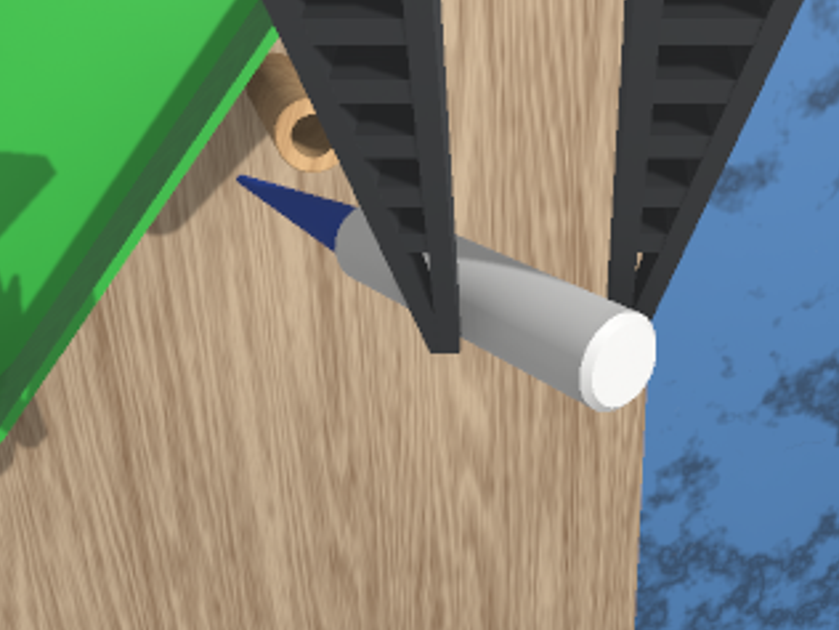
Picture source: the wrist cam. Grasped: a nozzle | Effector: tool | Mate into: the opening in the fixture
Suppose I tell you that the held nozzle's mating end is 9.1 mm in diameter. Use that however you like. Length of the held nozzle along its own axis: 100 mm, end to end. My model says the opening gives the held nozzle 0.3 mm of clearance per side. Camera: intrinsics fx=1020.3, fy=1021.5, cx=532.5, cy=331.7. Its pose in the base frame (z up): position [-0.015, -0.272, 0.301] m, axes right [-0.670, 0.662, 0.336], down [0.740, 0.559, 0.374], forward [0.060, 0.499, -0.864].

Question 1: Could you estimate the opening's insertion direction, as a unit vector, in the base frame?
[0.00, 0.00, -1.00]
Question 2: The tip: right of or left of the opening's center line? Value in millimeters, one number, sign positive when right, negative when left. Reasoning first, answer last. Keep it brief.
Tip at [241, 179], opening at [313, 136]
Gap along the axis ≈ 36.8 mm
Pushed straight in, it lands at [226, 137]
Its miss has a component of 86.6 px left
Scale that way ≈ 4.68 px/mm
Offset = 86.6 / 4.68 = 18.5 mm
Answer: -18.5
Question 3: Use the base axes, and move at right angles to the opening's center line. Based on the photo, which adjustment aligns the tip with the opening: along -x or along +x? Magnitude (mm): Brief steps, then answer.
Move right ≈ 18.5 mm, along [-0.71, 0.70, 0.00]
Move down in the image ≈ 1.1 mm, along [0.70, 0.71, 0.00]
x: 18.5 × -0.71 + 1.1 × 0.7 = -12.4 mm
Answer: 12.4 mm -x
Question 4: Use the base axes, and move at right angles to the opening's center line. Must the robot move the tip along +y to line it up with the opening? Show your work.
Move right ≈ 18.5 mm, along [-0.71, 0.70, 0.00]
Move down in the image ≈ 1.1 mm, along [0.70, 0.71, 0.00]
y: 18.5 × 0.7 + 1.1 × 0.71 = 13.7 mm
Answer: yes
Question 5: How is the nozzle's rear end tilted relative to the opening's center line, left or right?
right
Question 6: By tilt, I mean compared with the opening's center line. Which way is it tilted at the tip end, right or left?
left
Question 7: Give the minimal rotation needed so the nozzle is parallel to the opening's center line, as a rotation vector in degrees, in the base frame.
[15, 14, 0]
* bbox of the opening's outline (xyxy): [291, 114, 334, 157]
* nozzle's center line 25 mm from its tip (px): [307, 211]
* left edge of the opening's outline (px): [291, 137]
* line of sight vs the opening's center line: 14 degrees
